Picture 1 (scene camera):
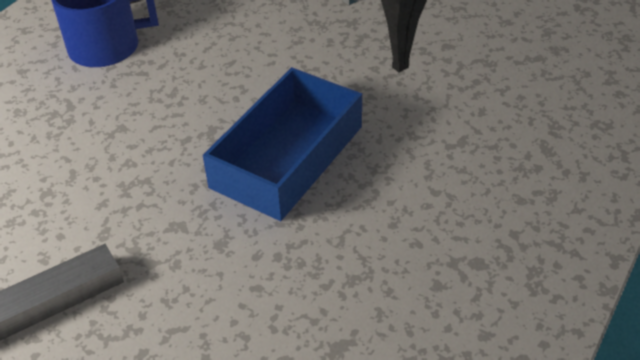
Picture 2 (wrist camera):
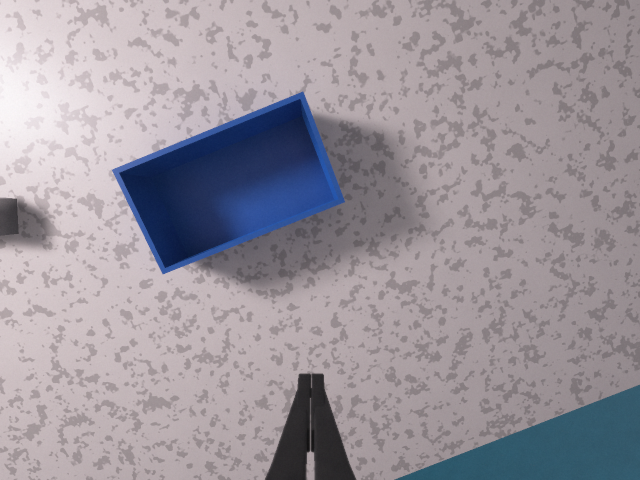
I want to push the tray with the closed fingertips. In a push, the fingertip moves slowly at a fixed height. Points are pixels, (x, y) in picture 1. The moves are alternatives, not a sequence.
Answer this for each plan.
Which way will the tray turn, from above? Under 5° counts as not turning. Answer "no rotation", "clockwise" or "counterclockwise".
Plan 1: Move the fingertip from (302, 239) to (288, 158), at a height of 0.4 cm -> clockwise
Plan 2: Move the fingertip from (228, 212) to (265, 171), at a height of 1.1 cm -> no rotation
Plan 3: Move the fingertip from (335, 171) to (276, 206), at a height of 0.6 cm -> clockwise
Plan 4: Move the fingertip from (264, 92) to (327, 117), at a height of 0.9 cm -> clockwise
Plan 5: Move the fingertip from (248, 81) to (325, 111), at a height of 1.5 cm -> clockwise
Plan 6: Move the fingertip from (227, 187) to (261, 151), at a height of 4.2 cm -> no rotation
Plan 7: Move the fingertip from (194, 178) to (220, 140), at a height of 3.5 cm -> clockwise
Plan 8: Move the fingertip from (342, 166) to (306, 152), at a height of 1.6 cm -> no rotation
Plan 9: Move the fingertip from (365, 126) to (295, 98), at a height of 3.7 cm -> counterclockwise
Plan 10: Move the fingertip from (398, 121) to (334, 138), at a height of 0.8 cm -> counterclockwise
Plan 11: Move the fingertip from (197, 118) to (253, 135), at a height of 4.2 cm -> counterclockwise
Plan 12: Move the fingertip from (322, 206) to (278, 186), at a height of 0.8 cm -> clockwise
